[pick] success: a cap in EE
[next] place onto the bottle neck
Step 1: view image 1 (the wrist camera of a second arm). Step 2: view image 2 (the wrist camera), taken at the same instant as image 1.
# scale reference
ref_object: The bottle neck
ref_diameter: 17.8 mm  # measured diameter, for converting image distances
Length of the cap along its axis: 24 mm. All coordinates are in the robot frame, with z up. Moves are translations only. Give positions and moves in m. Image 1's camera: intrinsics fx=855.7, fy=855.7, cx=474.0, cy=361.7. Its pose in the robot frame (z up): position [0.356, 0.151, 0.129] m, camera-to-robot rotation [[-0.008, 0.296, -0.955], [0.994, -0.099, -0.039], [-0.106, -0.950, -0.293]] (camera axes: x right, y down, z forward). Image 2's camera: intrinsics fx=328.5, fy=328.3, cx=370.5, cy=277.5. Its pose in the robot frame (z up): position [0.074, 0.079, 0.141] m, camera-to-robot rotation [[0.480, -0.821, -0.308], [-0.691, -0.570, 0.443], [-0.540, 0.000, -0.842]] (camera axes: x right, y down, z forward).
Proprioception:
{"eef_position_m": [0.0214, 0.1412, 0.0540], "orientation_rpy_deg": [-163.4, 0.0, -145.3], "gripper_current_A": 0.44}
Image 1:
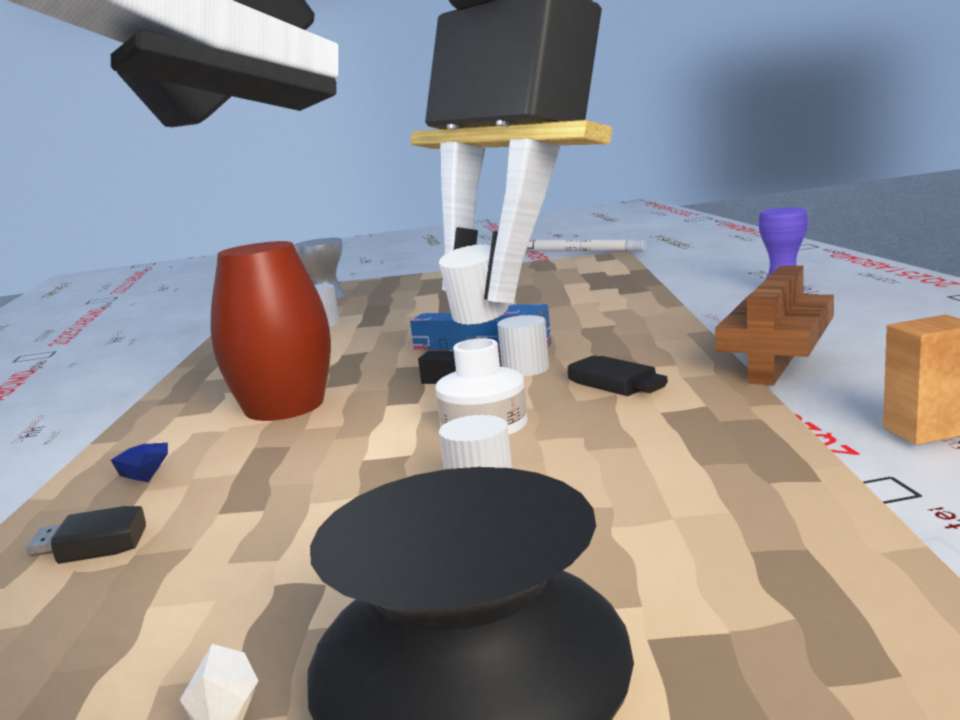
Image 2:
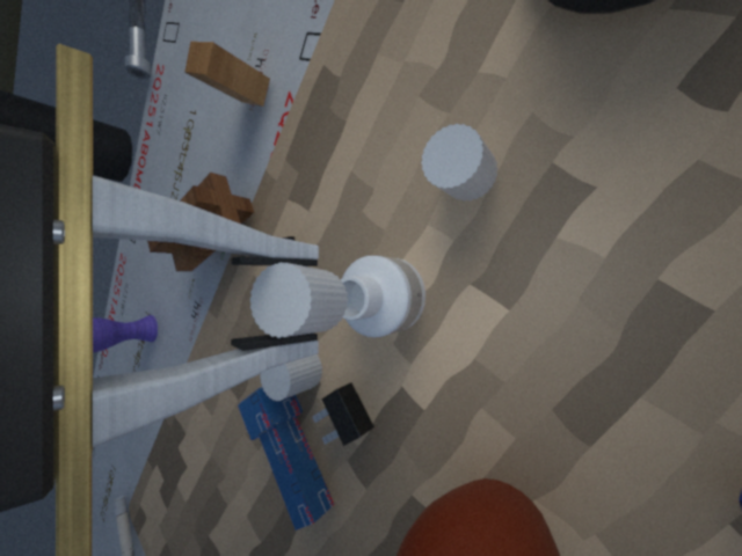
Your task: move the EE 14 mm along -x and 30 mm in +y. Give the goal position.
[0.0074, 0.1712, 0.0540]
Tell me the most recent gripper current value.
0.44 A
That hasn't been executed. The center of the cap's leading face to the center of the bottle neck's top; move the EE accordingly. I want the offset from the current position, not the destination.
[0.0028, -0.0034, -0.0129]
